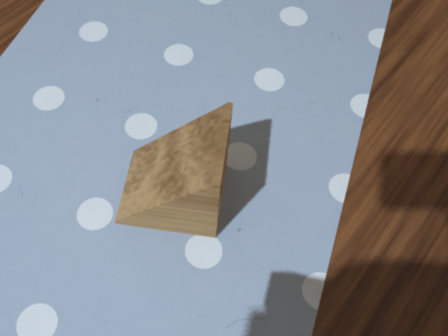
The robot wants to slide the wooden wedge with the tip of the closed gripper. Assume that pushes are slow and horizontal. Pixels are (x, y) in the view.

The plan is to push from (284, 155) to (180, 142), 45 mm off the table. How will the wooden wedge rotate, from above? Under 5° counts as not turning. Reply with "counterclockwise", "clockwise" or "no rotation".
no rotation
